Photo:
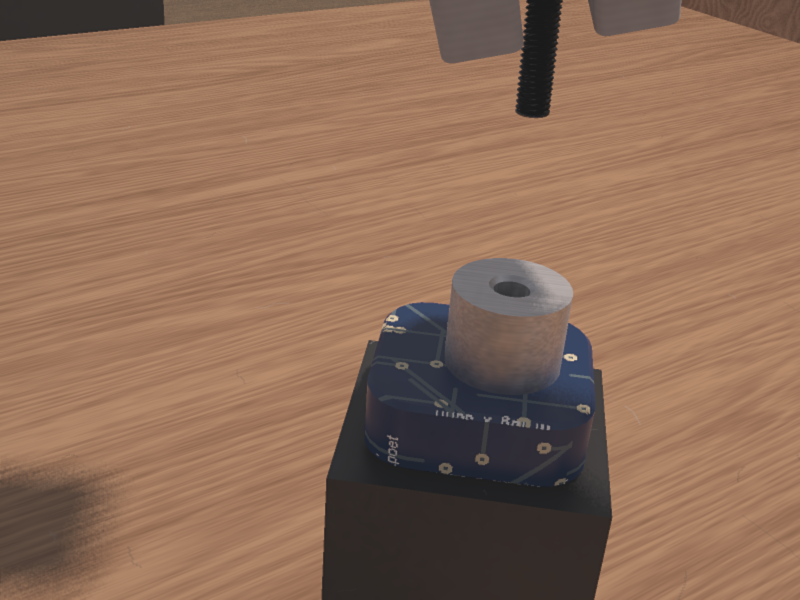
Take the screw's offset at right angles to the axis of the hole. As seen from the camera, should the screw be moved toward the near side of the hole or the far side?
near
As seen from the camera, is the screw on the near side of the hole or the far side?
far
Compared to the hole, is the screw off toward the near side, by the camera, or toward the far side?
Toward the far side, 3.7 mm.
